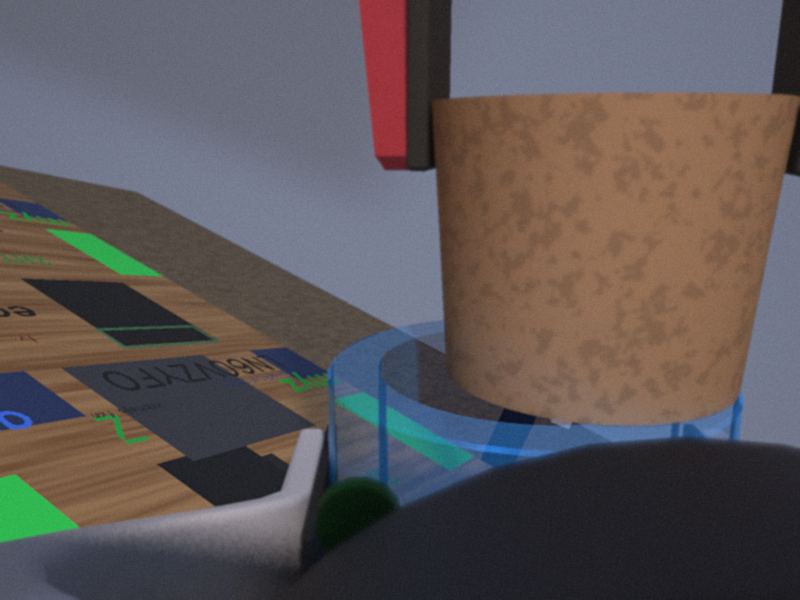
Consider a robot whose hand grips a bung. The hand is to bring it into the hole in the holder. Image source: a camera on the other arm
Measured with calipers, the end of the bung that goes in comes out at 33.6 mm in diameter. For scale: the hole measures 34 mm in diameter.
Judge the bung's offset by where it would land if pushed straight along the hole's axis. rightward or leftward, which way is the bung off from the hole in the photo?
rightward
